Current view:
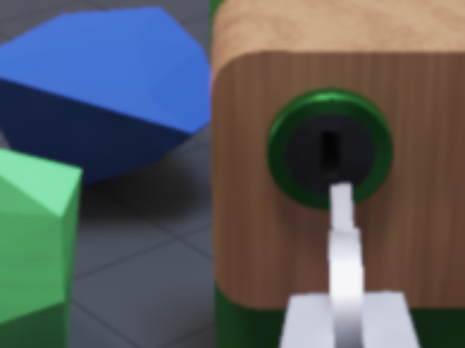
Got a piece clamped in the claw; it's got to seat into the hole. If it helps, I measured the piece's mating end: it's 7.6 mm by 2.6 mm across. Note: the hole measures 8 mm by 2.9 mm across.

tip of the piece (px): (341, 198)
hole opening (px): (330, 155)
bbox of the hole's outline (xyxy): [319, 130, 340, 179]
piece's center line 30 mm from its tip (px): (346, 313)
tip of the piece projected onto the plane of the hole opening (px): (335, 155)
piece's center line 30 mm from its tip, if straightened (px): (354, 308)
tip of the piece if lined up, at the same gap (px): (335, 198)

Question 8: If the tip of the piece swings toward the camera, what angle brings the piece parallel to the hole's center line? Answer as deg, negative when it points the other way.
-1.1

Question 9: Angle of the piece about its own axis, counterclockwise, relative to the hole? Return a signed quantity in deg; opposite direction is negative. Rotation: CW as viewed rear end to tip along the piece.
+3.0

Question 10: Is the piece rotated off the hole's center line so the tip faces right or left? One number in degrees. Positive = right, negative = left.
+2.0

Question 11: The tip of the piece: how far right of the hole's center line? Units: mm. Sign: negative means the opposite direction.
+0.8

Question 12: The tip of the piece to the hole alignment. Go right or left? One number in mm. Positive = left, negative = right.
+0.8
